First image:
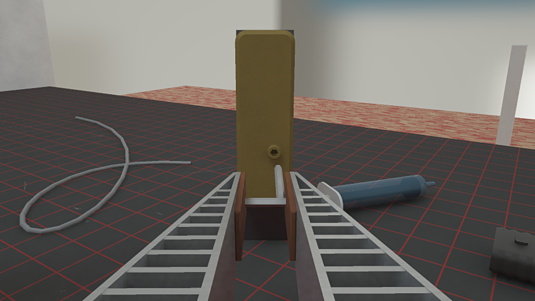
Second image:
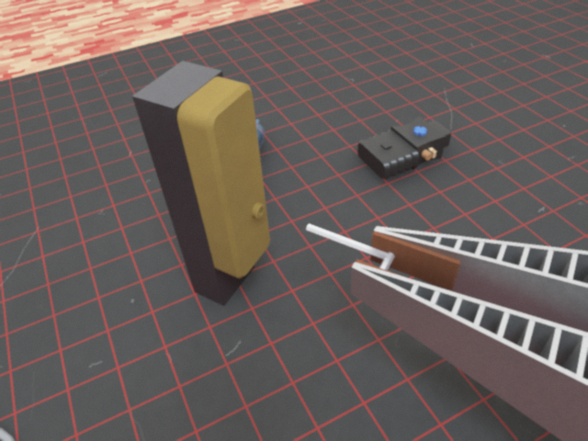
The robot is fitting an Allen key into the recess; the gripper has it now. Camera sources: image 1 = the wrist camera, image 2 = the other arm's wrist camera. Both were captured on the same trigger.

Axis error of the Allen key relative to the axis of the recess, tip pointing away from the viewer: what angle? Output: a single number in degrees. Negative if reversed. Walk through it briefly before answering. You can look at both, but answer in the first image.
If it were straight, the Allen key would be seen about 19° from end-on
It's seen about 20° from end-on
Its tail end leans 20 - 19 = 1° away from the viewer, so its tip points toward the viewer
Answer: -1

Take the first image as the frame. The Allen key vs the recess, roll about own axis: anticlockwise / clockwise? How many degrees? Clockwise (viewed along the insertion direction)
Unclear from this view: probably between 25 degrees clockwise and 14 degrees anticlockwise. A closer look or another angle would help.
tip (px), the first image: [278, 167]
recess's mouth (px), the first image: [274, 152]
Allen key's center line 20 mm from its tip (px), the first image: [279, 185]
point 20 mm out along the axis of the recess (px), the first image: [275, 165]
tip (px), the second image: [307, 227]
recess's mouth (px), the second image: [260, 211]
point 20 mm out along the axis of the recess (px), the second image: [301, 227]
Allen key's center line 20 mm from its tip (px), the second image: [351, 243]
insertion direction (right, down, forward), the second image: [-0.87, -0.32, 0.38]
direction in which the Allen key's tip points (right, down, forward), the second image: [-0.87, -0.33, 0.37]
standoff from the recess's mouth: 22.0 mm
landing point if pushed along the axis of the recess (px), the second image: [262, 210]
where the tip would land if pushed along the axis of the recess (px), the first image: [276, 153]
